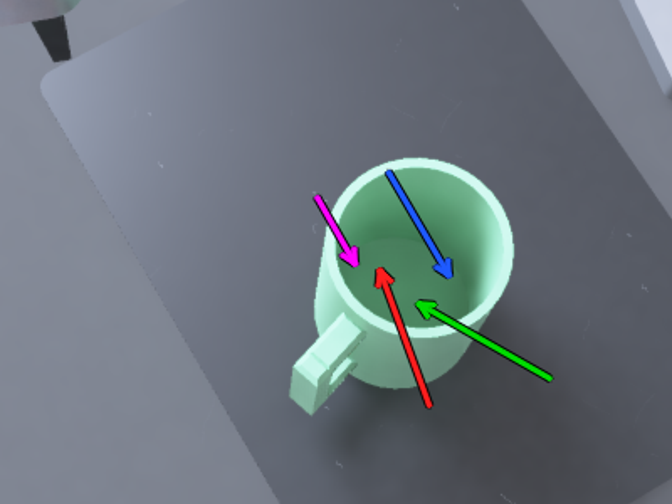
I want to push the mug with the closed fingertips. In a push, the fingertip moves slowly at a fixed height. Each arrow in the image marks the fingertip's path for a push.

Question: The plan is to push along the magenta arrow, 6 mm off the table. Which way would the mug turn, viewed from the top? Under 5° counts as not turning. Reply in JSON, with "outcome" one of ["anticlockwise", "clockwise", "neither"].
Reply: {"outcome": "neither"}
